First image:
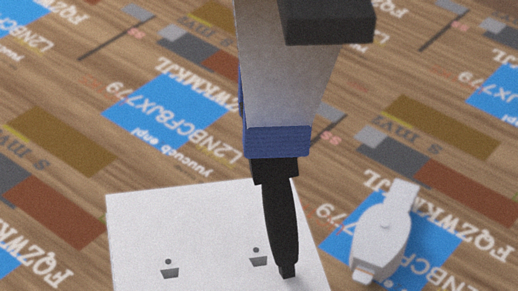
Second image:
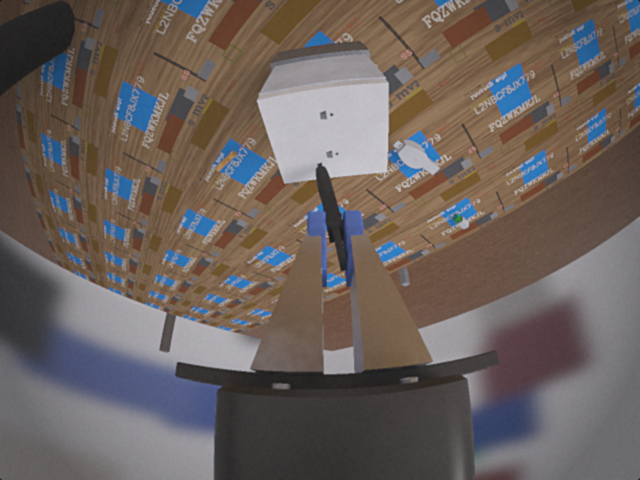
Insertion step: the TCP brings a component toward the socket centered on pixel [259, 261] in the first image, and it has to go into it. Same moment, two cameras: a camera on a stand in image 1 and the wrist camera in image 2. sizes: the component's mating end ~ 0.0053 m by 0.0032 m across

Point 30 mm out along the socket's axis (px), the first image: (264, 194)
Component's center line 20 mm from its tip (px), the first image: (281, 227)
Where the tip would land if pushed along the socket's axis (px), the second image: (319, 165)
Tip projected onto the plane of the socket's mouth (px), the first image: (288, 276)
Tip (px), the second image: (319, 165)
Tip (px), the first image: (288, 274)
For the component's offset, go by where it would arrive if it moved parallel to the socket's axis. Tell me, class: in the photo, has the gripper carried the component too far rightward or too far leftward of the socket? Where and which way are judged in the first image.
It has carried it too far rightward.
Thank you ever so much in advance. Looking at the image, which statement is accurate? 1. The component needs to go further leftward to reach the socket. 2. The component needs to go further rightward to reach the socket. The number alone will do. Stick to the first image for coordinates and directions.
1
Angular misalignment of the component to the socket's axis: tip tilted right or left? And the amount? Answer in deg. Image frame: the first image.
Right, 10°
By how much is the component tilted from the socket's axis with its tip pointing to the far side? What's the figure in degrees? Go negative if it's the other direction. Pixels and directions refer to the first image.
-4
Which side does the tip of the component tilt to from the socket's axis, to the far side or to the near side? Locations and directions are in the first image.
Near side
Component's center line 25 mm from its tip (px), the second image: (324, 186)
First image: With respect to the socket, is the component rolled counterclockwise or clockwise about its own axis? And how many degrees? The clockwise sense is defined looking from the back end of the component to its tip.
Clockwise, 1°
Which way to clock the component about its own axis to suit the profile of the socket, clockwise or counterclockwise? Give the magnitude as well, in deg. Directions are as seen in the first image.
Counterclockwise, 1°
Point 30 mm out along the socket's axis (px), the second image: (331, 185)
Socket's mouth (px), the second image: (329, 154)
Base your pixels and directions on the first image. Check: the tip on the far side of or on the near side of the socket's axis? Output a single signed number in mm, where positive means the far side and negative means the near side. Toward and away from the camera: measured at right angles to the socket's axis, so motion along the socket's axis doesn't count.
-4.7
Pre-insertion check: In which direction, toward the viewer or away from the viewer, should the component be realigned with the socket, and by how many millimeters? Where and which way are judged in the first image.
Away from the viewer, 4.7 mm
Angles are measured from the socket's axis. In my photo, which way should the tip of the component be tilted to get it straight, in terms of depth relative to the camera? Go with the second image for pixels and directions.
Toward the camera
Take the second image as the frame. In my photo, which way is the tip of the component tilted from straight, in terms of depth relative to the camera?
Away from the camera
